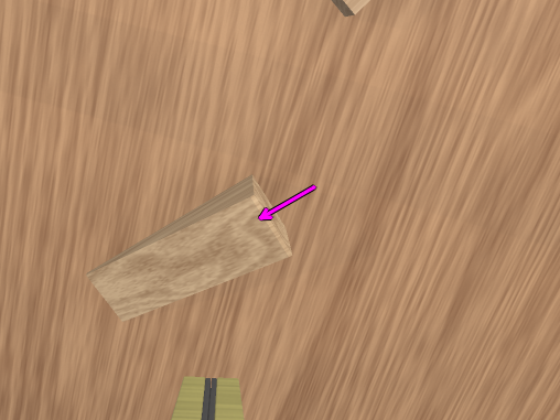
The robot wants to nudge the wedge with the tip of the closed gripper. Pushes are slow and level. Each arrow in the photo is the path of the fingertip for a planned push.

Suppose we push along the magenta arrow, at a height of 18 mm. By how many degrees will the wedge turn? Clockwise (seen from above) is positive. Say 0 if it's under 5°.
0
